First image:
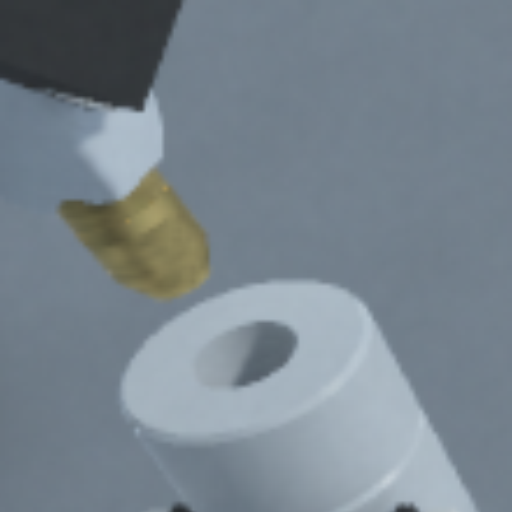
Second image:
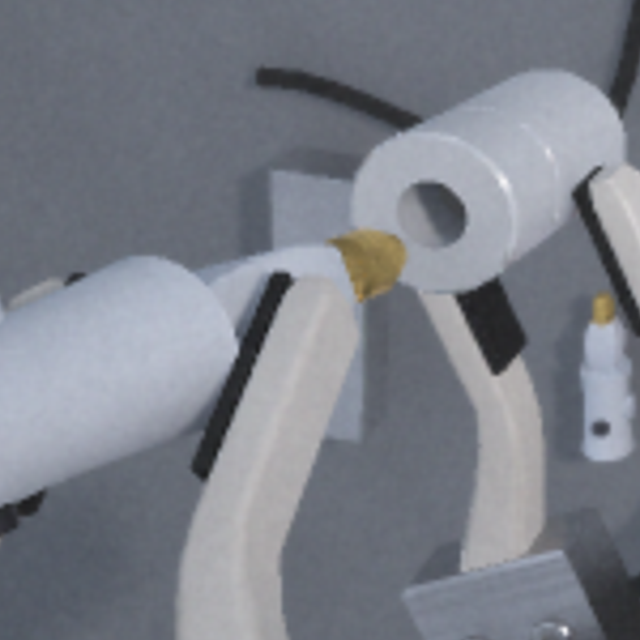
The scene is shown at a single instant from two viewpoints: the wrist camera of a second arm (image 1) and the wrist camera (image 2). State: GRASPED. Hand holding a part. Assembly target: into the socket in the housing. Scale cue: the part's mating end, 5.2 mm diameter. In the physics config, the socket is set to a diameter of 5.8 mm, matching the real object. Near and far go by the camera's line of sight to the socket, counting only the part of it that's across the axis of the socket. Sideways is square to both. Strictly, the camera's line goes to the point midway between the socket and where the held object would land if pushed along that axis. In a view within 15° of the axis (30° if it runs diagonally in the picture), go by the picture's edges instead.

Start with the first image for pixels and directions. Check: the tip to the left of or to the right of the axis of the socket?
Left
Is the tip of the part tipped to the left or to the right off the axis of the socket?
Right
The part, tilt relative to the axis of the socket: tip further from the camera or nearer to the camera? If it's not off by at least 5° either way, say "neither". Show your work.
Tip at [182, 282]
10 mm back along its center line: [66, 140]
If it were straight, that would be at [95, 145]
The difference has a component of 20.1 px further from the camera
At about 10.02 px/mm, that's 20.1 / 10.02 = 2.0 mm
Its back end leans asin(2.0 / 10) = 12° that way, so its tip points nearer to the camera
So: Nearer
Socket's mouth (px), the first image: [245, 354]
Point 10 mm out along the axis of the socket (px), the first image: [167, 229]
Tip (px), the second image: [390, 252]
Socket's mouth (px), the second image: [431, 215]
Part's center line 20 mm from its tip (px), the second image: [171, 342]
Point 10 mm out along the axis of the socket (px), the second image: [366, 255]
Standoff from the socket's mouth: 6.7 mm
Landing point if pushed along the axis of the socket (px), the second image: [432, 225]
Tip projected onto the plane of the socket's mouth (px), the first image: [233, 364]
